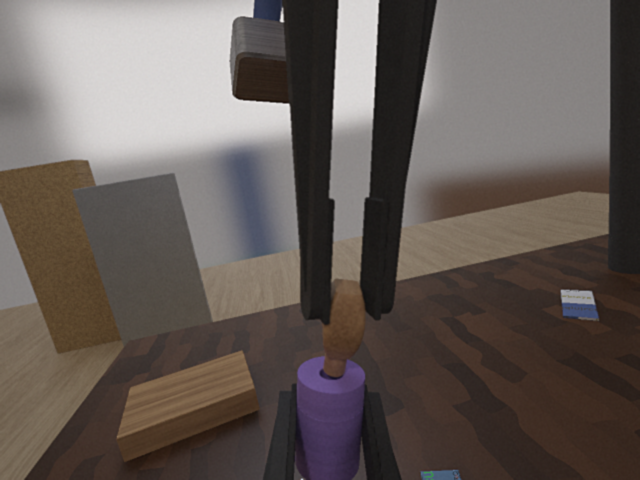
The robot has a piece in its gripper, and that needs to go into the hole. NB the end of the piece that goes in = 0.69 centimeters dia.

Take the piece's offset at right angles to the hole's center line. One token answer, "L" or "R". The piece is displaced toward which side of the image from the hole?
R
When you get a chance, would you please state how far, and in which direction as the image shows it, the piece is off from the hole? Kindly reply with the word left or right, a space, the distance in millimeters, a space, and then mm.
right 0.8 mm
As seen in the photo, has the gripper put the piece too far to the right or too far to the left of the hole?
It has put it too far to the right.
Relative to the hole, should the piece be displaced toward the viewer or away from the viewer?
Toward the viewer
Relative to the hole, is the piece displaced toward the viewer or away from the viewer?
Away from the viewer
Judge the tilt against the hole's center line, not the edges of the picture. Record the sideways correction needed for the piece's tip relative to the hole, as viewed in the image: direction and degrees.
Right, 6°
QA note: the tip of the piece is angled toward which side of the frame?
Left
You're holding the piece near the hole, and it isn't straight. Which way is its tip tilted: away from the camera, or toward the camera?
away
